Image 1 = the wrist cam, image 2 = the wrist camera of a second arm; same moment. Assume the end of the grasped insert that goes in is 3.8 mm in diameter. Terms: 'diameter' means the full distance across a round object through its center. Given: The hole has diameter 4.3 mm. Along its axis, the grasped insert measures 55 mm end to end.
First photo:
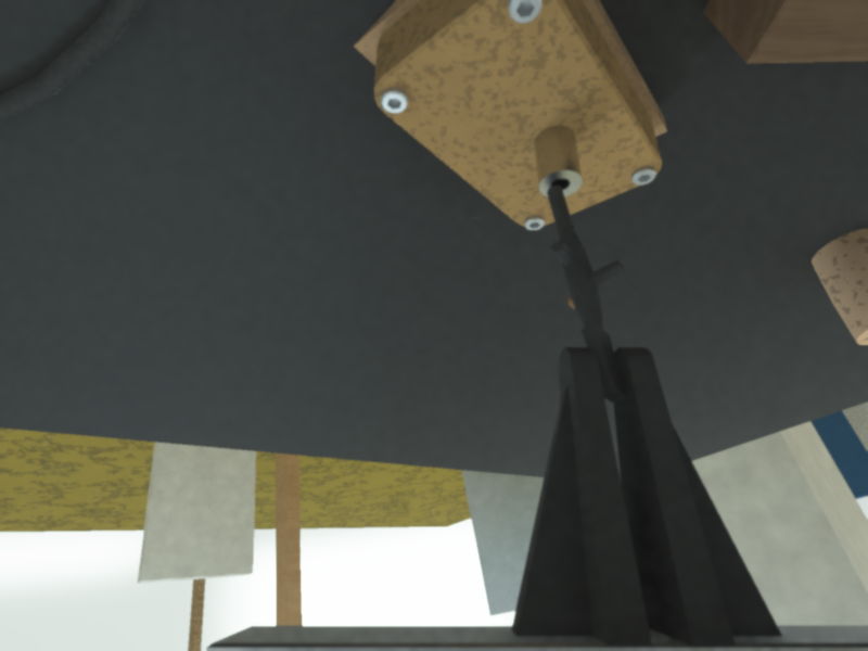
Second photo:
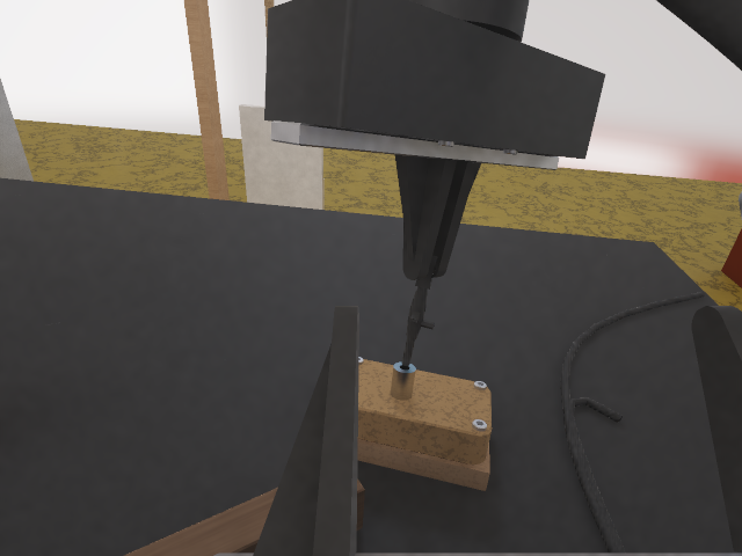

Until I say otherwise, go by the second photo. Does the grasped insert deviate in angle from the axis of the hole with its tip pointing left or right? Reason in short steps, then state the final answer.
Tip at (405, 363)
30 mm back along its center line: (418, 308)
If it were straight, that would be at (413, 302)
The difference has a component of 4.7 px right
At about 2.32 px/mm, that's 4.7 / 2.32 = 2.0 mm
Its back end leans asin(2.0 / 30) = 4° that way, so its tip points left
Answer: Left
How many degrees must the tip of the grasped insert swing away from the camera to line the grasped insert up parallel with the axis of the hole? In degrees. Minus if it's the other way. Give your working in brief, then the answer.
If it were straight, the grasped insert would be seen about 63° from end-on
It's seen about 53° from end-on
Its back end leans 63 - 53 = 10° towards the camera, so its tip points away from the camera
Answer: -10
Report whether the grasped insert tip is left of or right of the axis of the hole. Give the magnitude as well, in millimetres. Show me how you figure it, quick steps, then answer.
Tip at (405, 363), hole at (404, 367)
Gap along the axis ≈ 1.0 mm
Pushed straight in, it lands at (405, 365)
Its miss has a component of 0.3 px right
Scale that way ≈ 2.2 px/mm
Offset = 0.3 / 2.2 = 0.1 mm
Answer: Right, 0.1 mm
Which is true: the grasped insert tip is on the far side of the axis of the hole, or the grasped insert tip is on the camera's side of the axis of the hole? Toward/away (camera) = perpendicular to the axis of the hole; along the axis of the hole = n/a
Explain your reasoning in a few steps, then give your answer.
The second photo: tip at (405, 363), hole at (404, 367)
The first photo: tip at (554, 190), hole at (560, 184)
Let g be the gap along the axis, d the offset away from the second photo's camera, and s the offset to the right in the second photo
s ≈ 0.1 mm
In the second photo it looks 1.7 mm out along the axis: 0.88 g + 0.47 d = 1.7
In the first photo it looks -1.6 mm across the axis (right is positive): -0.88 d - 0.48 s = -1.6
Solving: g = 1.0 mm, d = 1.8 mm
Answer: Far side
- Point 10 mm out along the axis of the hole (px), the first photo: (565, 218)
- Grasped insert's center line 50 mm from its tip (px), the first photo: (607, 373)
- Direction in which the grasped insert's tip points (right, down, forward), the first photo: [-0.07, -0.83, 0.55]
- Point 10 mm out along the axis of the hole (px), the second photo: (407, 347)
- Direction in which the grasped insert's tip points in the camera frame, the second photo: [-0.15, 0.88, 0.46]
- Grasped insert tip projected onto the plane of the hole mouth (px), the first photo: (554, 187)
